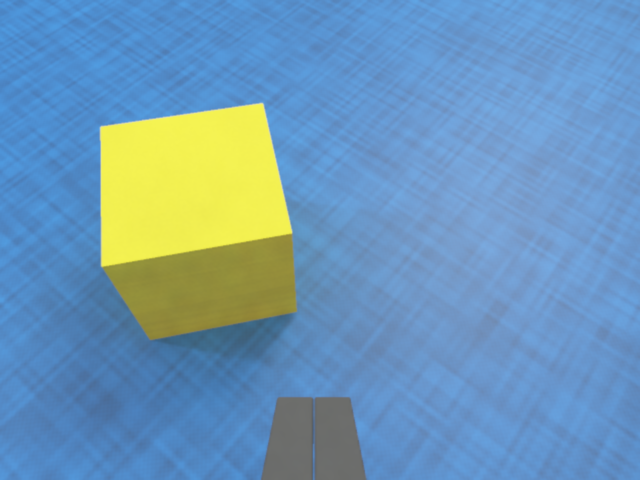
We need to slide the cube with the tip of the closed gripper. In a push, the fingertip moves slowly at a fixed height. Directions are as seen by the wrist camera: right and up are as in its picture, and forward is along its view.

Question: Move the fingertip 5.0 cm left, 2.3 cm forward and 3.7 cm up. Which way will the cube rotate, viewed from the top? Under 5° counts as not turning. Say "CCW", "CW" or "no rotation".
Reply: CW

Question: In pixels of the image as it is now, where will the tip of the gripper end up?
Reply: (95, 225)
